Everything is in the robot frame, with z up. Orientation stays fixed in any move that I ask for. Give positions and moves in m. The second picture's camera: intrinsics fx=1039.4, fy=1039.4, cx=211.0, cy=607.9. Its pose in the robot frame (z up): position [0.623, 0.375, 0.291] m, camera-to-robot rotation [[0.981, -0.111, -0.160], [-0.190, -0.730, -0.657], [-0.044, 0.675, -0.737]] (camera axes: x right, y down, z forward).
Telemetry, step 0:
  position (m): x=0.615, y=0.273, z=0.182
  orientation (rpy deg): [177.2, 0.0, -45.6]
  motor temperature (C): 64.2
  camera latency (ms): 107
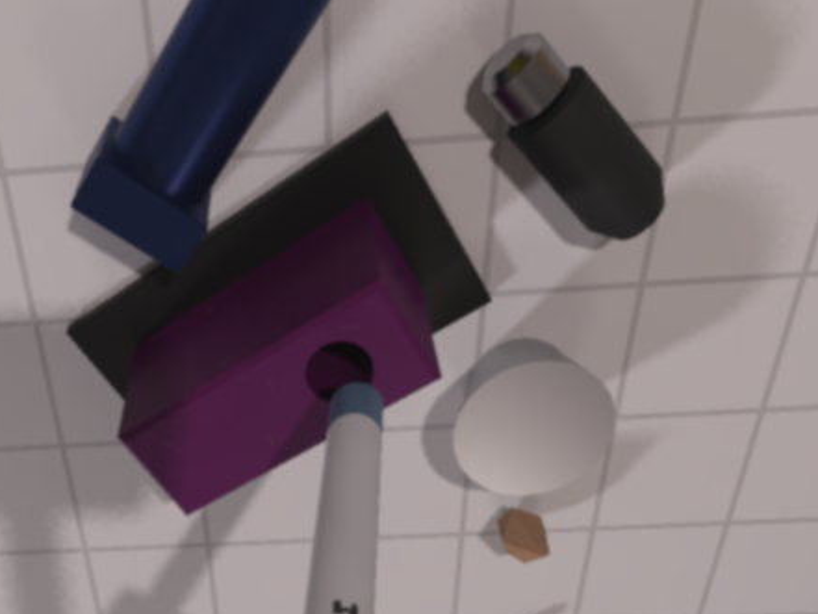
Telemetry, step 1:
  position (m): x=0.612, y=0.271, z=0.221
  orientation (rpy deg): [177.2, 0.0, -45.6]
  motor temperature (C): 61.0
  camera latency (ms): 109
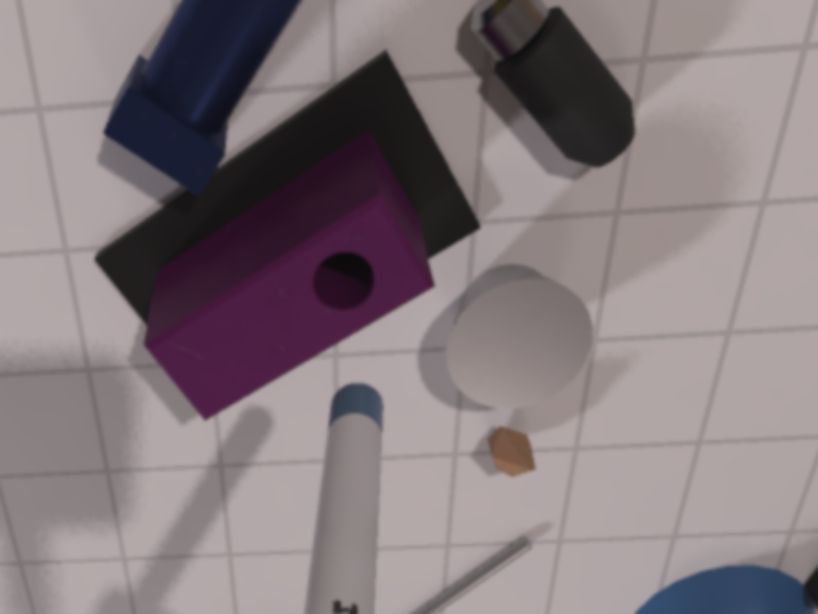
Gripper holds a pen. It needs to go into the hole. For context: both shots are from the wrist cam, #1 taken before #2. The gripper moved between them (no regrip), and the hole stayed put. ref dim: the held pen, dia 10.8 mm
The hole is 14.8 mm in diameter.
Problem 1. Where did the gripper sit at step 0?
x=0.615, y=0.273, z=0.182
